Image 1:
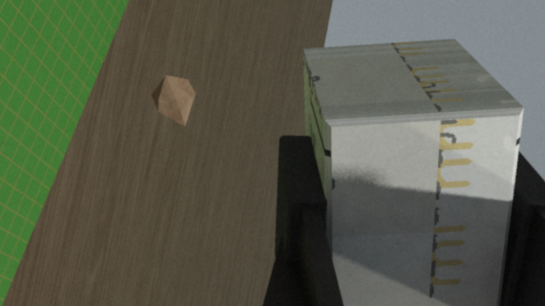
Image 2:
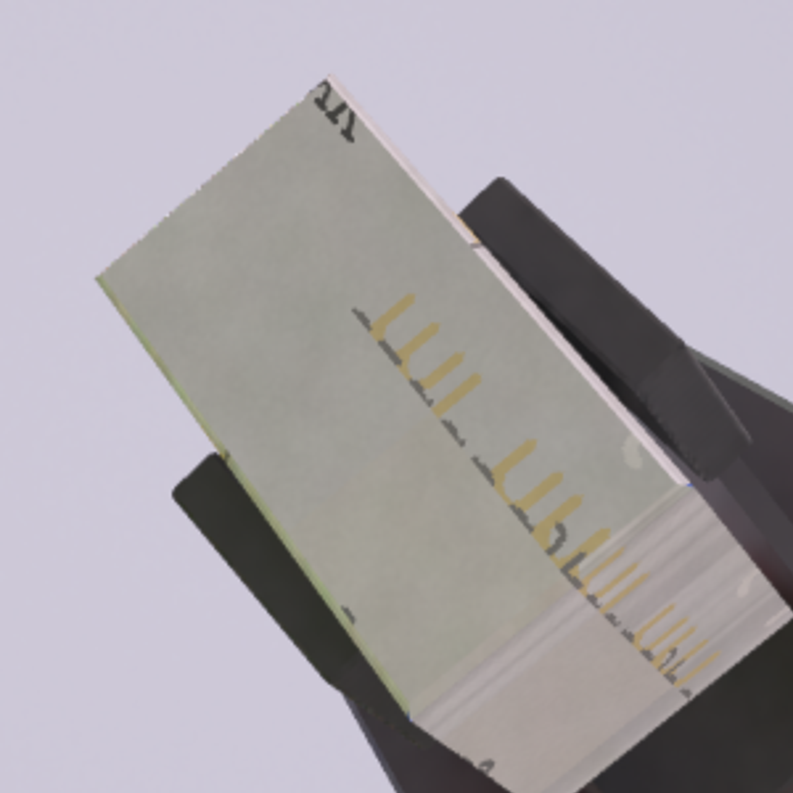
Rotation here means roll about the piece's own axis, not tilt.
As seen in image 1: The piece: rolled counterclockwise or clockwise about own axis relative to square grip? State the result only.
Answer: counterclockwise
